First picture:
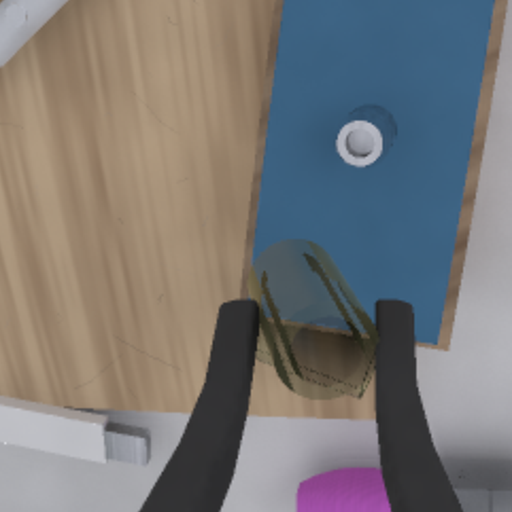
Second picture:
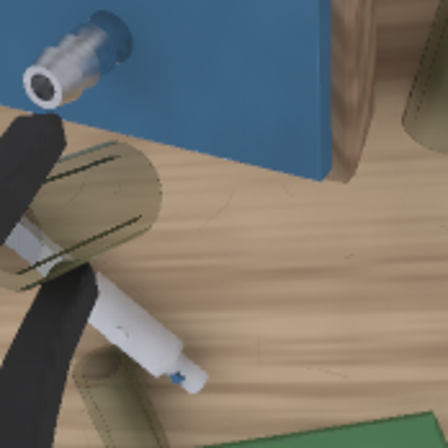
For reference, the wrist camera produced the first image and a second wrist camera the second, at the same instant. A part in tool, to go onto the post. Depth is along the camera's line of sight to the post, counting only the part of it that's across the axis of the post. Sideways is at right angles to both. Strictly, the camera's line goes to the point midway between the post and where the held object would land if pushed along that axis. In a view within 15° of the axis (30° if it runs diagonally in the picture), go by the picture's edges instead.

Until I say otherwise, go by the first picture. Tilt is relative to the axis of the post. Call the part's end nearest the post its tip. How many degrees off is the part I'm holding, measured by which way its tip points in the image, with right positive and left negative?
-19°
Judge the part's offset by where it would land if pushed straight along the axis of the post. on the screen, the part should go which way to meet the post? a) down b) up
b
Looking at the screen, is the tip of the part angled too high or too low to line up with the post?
Too high
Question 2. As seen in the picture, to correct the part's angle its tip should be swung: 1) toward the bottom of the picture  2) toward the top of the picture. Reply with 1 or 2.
1
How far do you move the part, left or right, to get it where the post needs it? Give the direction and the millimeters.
10 mm right
